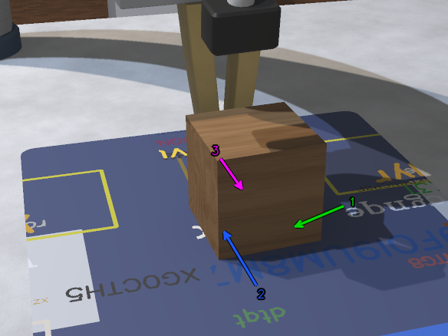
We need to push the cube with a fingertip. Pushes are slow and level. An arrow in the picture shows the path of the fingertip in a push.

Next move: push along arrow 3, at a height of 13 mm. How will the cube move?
It slides along with almost no turn.
